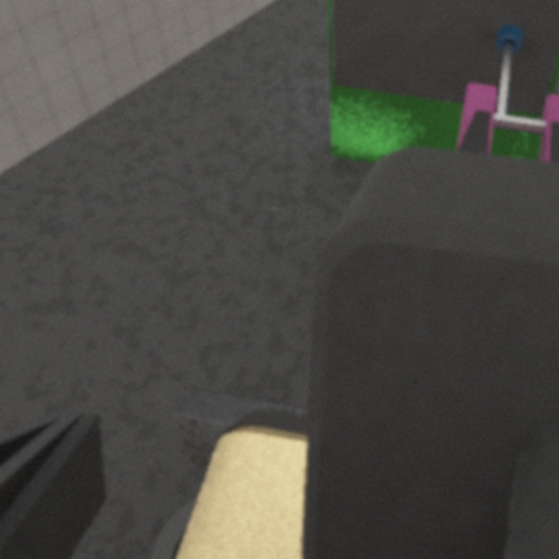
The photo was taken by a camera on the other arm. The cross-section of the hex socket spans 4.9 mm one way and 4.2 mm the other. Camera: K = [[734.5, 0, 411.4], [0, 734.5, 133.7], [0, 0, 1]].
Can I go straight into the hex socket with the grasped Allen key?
Yes. It's lined up and straight, so push it straight in.
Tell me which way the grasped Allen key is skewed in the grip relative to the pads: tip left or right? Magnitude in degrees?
0 degrees
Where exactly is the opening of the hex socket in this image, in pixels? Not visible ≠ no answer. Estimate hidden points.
[508, 44]
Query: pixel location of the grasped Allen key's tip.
[508, 46]
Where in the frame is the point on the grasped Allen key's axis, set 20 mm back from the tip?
[503, 84]
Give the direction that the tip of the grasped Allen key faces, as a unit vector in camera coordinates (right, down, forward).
[0.16, -0.68, 0.72]
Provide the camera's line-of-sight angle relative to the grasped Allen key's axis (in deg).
36
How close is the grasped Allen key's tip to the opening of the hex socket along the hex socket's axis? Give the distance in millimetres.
1.1 mm
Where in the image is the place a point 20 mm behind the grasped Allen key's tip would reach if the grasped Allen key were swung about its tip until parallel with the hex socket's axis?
[504, 84]
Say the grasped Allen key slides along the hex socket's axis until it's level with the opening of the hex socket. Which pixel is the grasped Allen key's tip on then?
[508, 44]
